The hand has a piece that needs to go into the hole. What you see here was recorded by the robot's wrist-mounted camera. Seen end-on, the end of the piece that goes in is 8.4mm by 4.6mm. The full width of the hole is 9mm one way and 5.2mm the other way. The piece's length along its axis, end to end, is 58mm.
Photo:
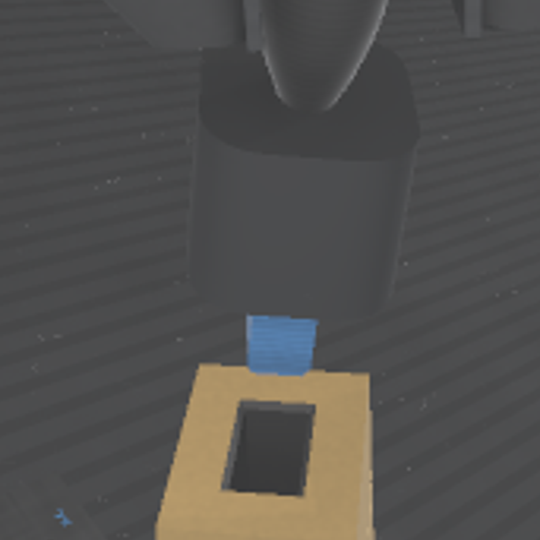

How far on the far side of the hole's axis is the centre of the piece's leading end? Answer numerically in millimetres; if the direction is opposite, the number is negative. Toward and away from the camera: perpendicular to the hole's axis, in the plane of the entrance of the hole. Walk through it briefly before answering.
Tip at (275, 340), hole at (270, 445)
Gap along the axis ≈ 8.5 mm
Pushed straight in, it lands at (280, 433)
Its miss has a component of 11.9 px farther from the camera
Scale that way ≈ 9.1 px/mm
Offset = 11.9 / 9.1 = 1.3 mm
=> 1.3
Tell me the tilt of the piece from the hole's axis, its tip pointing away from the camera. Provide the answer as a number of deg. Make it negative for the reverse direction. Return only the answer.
7
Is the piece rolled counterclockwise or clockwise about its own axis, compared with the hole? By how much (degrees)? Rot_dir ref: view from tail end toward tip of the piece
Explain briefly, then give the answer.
Across its tip, its midline runs from (250, 339) to (299, 342)
Matched to the hole, that would run from (250, 336) to (299, 345)
So it's rolled about 8° counterclockwise
=> Counterclockwise, 8 deg
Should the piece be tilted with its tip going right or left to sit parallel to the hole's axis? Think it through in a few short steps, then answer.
Tip at (275, 340)
20 mm back along its center line: (303, 120)
If it were straight, that would be at (262, 102)
The difference has a component of 38.7 px right
At about 14.31 px/mm, that's 38.7 / 14.31 = 2.7 mm
Its tail end leans asin(2.7 / 20) = 8° that way, so its tip points left
=> Right
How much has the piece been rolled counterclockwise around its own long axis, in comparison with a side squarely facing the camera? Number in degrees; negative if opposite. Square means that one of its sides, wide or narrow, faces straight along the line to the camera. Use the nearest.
7
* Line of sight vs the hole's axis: 49 deg
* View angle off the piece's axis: 47 deg
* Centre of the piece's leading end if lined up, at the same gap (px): (264, 352)
